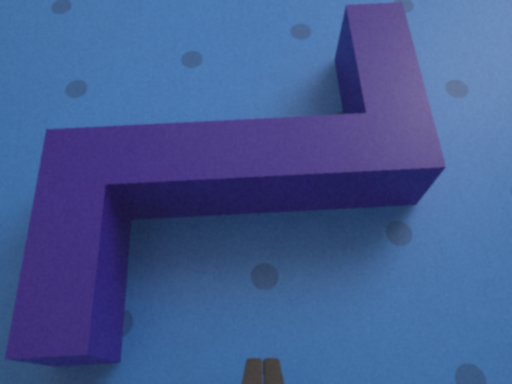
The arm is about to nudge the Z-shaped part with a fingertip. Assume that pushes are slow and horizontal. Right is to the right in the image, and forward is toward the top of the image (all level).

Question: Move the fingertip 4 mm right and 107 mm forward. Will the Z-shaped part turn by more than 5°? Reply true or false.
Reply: true

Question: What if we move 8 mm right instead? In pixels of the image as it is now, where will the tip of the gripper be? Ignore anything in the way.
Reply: [293, 382]

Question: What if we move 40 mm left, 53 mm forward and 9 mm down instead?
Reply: [144, 212]

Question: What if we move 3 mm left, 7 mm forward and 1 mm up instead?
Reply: [250, 355]

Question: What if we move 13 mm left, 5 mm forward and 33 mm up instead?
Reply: [197, 349]
